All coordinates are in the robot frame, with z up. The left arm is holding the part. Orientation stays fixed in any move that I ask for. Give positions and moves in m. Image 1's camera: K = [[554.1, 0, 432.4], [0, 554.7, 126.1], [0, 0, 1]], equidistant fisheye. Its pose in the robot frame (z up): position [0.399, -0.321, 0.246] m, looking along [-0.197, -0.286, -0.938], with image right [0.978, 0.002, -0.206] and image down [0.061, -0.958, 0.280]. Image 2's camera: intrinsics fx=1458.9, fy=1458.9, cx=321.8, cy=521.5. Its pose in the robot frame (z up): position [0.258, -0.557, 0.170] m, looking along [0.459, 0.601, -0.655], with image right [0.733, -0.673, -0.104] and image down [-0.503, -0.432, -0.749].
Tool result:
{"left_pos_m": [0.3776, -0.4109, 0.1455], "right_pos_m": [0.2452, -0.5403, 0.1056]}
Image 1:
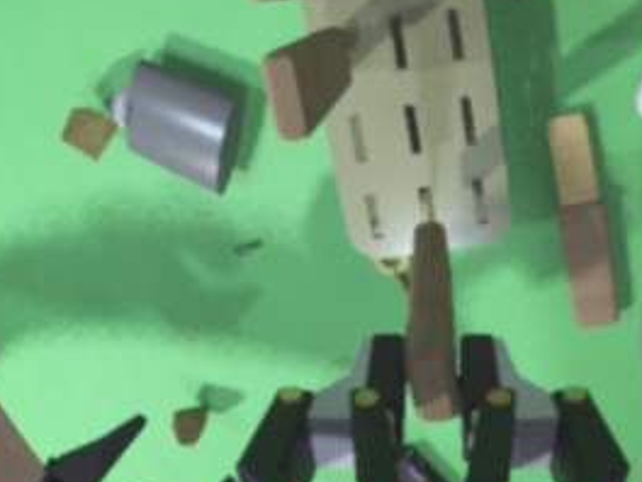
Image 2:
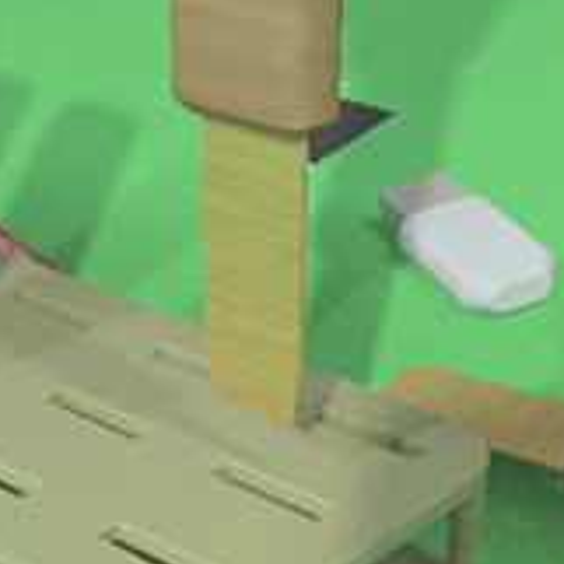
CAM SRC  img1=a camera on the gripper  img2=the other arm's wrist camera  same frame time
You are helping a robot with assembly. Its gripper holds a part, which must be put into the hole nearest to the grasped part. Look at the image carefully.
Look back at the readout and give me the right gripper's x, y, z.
[0.2452, -0.5403, 0.1056]
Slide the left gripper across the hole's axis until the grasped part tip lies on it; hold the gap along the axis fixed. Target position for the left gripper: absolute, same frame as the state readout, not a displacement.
[0.3751, -0.4179, 0.1463]
